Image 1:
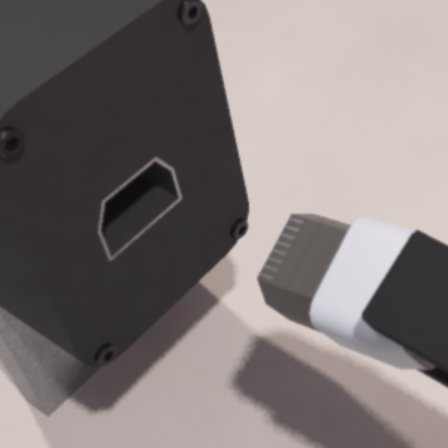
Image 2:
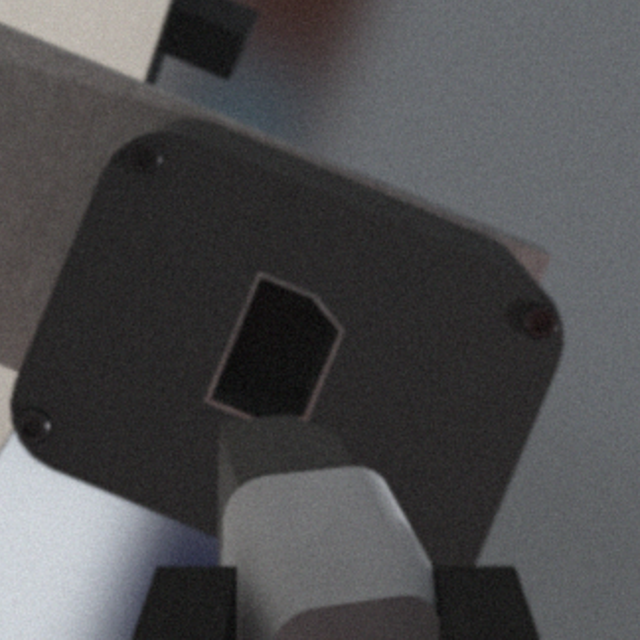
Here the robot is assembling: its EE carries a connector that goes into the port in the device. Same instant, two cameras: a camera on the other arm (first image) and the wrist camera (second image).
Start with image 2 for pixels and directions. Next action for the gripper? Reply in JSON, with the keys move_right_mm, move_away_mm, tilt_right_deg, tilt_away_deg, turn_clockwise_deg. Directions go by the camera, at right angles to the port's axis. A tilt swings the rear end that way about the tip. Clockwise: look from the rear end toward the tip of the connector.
{"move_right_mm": -2.8, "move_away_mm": -5.0, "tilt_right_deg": -15, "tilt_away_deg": -4, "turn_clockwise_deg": 23}
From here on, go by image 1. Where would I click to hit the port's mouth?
(138, 204)
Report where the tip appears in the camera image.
(292, 260)
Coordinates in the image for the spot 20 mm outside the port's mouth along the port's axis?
(208, 244)
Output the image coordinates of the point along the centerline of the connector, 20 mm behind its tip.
(370, 287)
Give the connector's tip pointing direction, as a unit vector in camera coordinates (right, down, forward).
[-0.81, -0.23, 0.55]
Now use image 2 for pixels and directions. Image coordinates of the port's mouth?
(278, 355)
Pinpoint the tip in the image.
(277, 496)
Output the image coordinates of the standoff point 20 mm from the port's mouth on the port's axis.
(270, 397)
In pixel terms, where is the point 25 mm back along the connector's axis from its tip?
(326, 628)
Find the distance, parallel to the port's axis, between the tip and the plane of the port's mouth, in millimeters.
40 mm
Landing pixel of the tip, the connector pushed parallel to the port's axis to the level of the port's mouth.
(291, 390)
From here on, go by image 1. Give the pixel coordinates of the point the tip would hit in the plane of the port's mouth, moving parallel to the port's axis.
(148, 180)
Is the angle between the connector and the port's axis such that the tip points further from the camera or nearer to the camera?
Further
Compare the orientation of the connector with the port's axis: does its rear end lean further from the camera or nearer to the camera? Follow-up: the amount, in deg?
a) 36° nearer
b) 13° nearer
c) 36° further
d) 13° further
b
